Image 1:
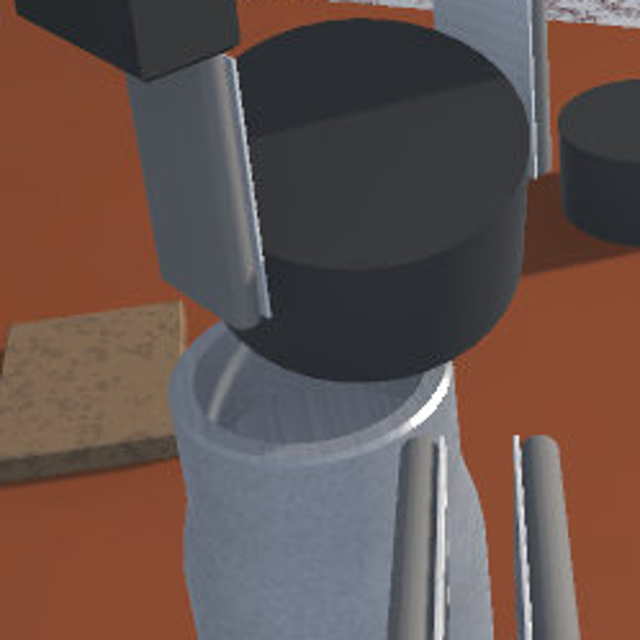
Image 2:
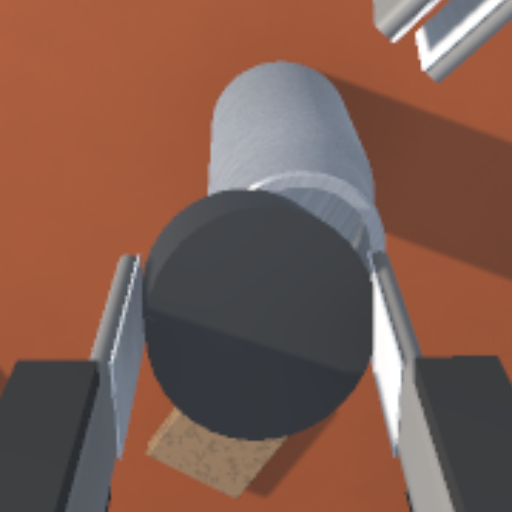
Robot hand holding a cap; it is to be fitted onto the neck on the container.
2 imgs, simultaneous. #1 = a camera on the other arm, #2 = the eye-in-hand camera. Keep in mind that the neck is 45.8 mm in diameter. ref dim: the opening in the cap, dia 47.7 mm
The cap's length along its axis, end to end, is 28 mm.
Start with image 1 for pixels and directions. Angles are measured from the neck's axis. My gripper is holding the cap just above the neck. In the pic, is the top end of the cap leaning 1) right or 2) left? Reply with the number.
1

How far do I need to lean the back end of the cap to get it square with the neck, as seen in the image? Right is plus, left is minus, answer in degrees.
-2°

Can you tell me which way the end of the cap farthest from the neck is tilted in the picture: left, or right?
Right

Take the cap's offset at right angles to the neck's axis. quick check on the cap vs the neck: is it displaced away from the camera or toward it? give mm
away from the camera, 11.7 mm

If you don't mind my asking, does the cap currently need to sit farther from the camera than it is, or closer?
closer

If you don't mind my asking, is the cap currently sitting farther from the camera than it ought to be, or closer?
farther

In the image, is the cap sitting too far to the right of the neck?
Yes

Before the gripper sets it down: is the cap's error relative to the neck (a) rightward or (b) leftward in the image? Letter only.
a

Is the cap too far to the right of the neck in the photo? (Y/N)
Y

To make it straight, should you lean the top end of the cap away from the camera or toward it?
away

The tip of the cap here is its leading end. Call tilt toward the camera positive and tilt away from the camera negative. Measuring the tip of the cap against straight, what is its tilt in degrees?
-19°
